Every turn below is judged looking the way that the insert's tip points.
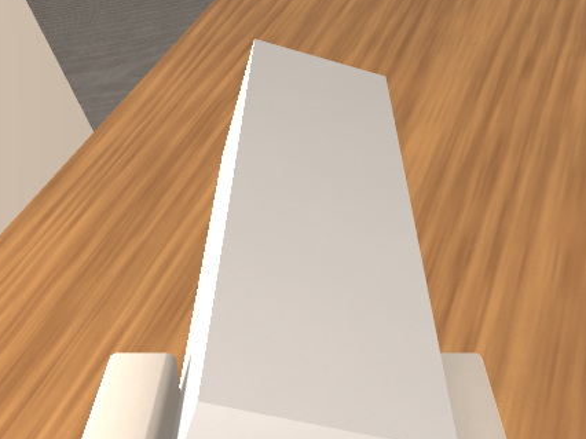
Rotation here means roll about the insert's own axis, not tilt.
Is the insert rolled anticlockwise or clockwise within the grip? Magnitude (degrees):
17° clockwise
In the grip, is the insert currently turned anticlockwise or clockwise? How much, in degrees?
17° clockwise
